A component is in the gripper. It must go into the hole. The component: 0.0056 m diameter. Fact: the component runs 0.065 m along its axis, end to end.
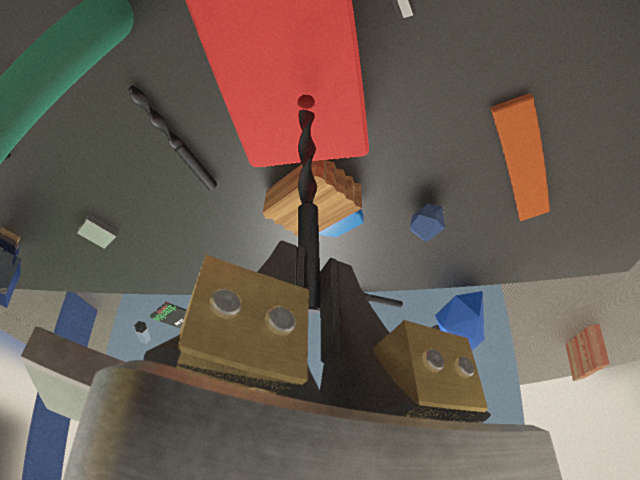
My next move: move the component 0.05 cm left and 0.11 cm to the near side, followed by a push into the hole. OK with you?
No. Swing the component's rear end 5° left and 11° to the near side, pivoting on its leading end. Then make that move, and guide it straight in.
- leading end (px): x=306, y=112
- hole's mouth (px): x=306, y=101
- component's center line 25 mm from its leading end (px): x=307, y=173
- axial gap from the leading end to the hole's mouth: 0.50 cm
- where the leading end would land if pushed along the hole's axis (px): x=307, y=104
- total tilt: 12°
